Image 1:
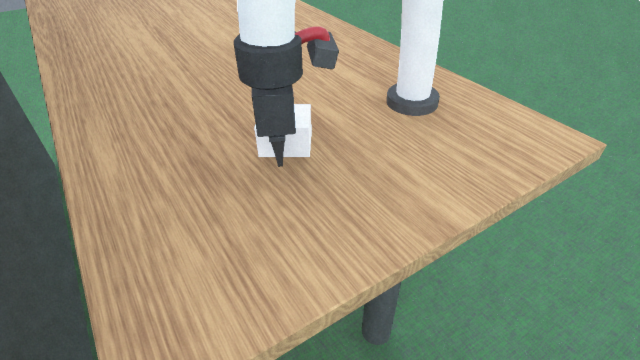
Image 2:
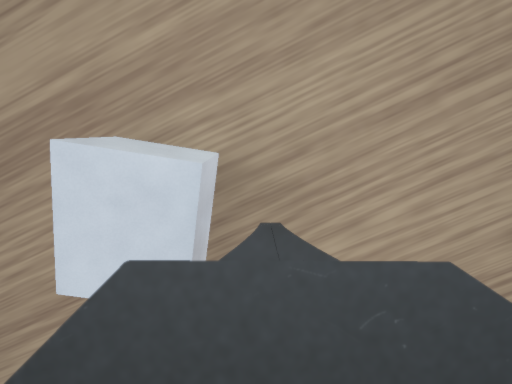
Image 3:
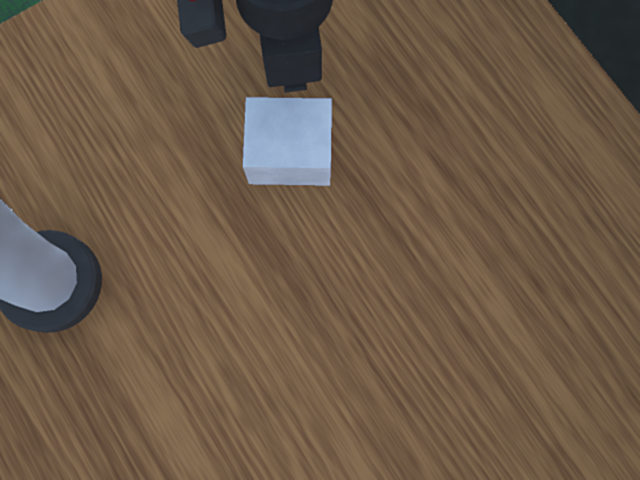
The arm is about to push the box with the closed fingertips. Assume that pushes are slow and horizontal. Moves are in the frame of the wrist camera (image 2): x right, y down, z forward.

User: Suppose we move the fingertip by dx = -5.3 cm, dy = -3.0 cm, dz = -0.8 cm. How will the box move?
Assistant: It slides, and turns counterclockwise by about 30° (seen from above).
